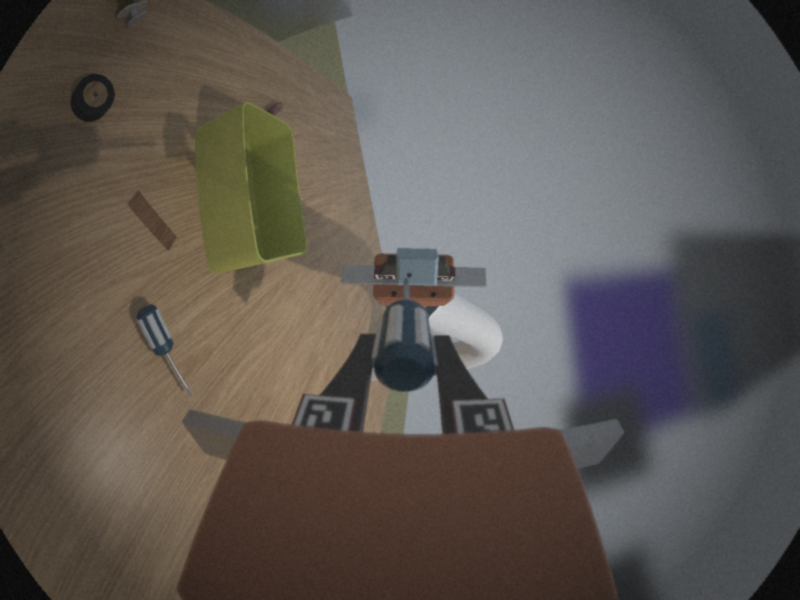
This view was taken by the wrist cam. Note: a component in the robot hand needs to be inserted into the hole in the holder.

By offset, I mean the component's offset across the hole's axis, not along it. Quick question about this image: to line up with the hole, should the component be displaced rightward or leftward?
It should be displaced rightward.
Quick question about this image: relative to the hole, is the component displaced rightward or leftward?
It's displaced leftward.
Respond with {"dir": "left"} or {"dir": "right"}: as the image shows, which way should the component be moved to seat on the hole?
{"dir": "right"}
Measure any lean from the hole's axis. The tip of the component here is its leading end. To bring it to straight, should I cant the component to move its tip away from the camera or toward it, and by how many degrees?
Tip toward the camera, 3°
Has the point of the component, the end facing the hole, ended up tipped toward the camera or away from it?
Away from it
